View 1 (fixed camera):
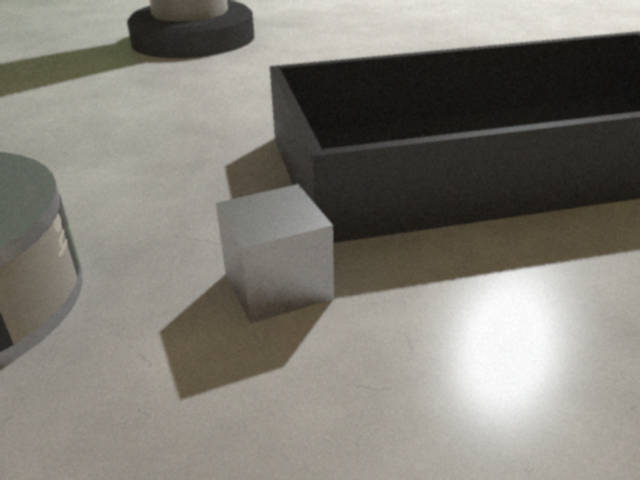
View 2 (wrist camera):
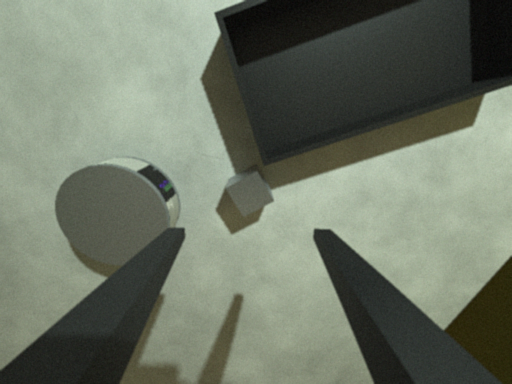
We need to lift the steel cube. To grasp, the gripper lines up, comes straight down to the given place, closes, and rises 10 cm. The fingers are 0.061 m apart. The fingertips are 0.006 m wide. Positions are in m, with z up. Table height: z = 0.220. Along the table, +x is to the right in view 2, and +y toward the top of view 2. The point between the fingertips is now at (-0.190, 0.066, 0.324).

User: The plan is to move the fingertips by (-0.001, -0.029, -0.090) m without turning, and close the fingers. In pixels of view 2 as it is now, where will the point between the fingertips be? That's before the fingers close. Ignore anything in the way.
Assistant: (249, 212)

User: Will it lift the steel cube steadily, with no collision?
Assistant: No

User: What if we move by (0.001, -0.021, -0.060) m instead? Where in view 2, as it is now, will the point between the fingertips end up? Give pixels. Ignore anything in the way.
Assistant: (252, 218)

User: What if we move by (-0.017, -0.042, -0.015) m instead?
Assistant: (222, 284)

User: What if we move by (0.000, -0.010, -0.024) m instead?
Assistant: (250, 227)

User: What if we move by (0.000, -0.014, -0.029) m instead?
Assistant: (250, 230)
